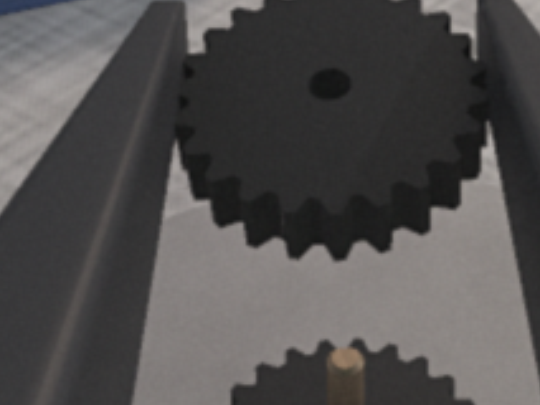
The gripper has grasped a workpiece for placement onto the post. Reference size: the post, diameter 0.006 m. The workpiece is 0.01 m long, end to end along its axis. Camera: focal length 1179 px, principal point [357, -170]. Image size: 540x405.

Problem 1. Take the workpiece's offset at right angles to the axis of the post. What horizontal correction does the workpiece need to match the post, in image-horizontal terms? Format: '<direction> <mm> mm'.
right 1.3 mm

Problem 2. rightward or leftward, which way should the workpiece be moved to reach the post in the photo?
rightward

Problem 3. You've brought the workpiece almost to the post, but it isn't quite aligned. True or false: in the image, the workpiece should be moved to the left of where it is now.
False

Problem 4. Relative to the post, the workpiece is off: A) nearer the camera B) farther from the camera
B

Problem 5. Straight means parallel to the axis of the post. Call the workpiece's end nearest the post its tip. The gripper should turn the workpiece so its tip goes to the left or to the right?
So the tip goes to the left.

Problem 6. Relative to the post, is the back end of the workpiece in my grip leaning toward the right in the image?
No

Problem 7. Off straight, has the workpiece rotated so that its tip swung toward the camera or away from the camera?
Away from the camera
